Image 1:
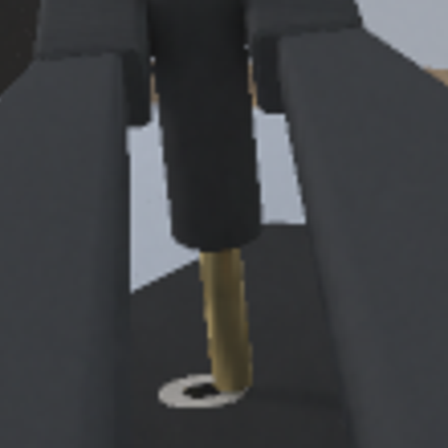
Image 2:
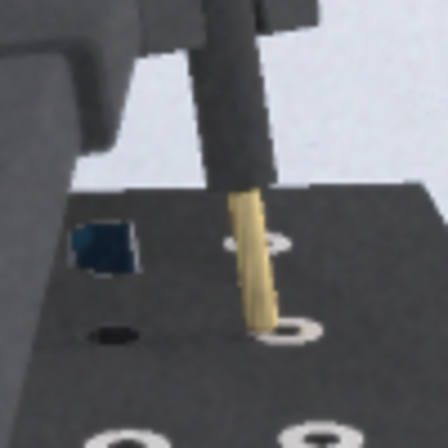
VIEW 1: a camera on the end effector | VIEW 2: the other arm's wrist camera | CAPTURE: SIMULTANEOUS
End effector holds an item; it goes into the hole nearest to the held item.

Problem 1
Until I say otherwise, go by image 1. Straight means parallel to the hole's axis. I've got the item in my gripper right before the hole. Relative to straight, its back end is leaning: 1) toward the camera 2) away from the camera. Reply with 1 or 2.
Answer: 1

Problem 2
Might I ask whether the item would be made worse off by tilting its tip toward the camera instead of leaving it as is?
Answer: No

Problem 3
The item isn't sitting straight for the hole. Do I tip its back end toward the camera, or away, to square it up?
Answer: Away

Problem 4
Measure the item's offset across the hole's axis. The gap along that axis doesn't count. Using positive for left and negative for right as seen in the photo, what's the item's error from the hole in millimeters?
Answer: -3 mm

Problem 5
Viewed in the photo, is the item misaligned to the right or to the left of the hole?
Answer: Right
